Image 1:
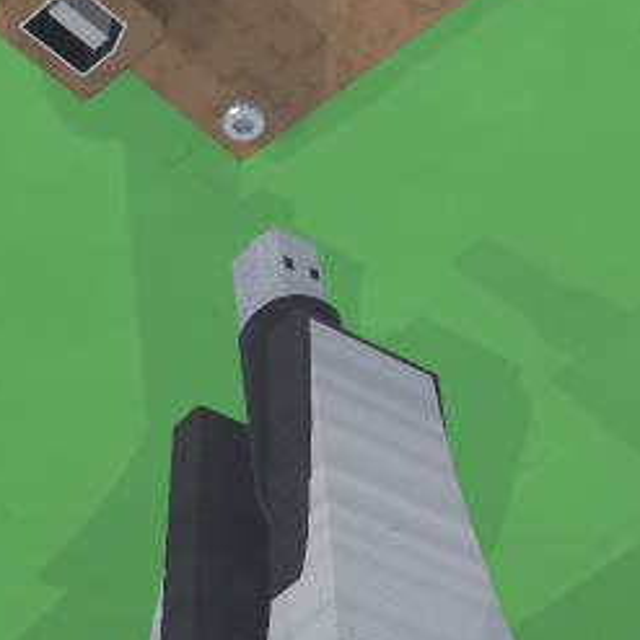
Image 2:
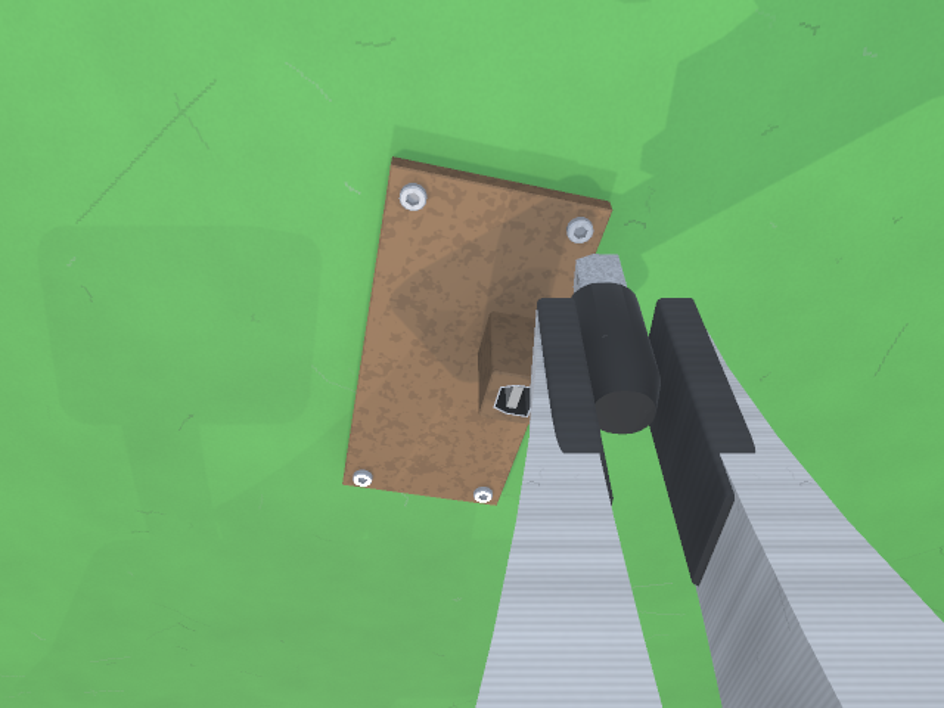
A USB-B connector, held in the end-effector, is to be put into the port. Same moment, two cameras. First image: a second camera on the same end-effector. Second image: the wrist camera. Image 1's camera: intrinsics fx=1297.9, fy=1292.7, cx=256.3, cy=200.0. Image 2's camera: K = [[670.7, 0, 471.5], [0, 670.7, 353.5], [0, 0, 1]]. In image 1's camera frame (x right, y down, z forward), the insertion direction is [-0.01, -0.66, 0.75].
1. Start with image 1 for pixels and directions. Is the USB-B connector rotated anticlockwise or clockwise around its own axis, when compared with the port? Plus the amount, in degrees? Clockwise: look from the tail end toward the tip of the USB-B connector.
Anticlockwise, 12°
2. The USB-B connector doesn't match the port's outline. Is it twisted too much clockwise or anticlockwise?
anticlockwise
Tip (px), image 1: [277, 254]
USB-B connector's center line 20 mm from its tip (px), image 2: [607, 335]
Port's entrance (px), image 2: [515, 400]
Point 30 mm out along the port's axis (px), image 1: [44, 228]
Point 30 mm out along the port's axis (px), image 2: [523, 514]
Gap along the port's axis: 2 mm
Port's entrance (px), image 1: [77, 29]
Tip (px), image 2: [594, 273]
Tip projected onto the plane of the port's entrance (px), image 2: [593, 266]
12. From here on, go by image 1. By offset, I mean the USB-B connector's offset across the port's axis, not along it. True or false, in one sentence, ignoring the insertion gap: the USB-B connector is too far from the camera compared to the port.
True, it is too far from the camera.
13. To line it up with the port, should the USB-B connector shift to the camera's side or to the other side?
the camera's side
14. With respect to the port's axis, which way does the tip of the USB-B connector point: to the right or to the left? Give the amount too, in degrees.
Left, 5°
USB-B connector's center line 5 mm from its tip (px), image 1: [282, 284]
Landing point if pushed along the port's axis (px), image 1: [276, 241]
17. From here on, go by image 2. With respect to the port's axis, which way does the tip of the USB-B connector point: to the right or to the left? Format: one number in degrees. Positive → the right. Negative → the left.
+2
